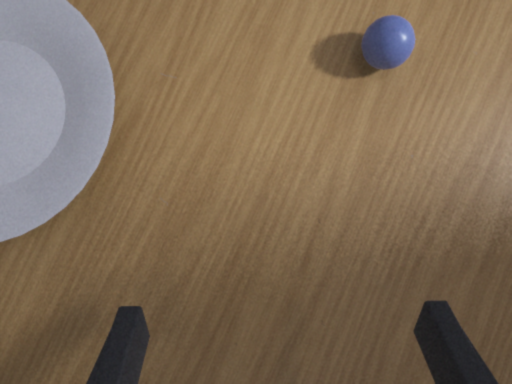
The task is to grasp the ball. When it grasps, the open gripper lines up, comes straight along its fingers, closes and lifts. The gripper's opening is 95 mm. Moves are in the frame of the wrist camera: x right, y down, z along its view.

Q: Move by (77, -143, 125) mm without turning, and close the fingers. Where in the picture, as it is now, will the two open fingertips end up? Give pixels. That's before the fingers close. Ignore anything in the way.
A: (313, 49) and (450, 48)

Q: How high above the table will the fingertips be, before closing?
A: 18 mm

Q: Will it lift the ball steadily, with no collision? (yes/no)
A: yes

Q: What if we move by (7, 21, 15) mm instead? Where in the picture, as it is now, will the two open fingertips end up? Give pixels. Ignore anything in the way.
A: (176, 360) and (419, 356)

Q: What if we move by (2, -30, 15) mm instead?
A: (163, 231) and (406, 228)

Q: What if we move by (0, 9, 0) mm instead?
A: (146, 348) and (417, 343)
